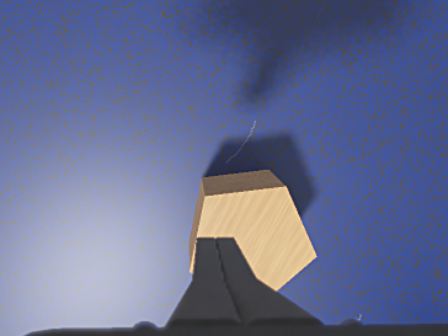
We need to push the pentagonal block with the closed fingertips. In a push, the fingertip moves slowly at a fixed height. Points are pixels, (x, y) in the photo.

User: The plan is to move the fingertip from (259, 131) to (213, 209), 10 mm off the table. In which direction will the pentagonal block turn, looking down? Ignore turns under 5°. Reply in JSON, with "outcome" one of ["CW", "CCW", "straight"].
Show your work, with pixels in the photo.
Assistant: In the photo, it goes mostly down.
The center of mass is at (245, 230). Projected to the push's height, it's at (242, 223).
The push's line passes left of the center of mass.
Pushing down, left of the center of mass, turns it counterclockwise.
Answer: {"outcome": "CCW"}
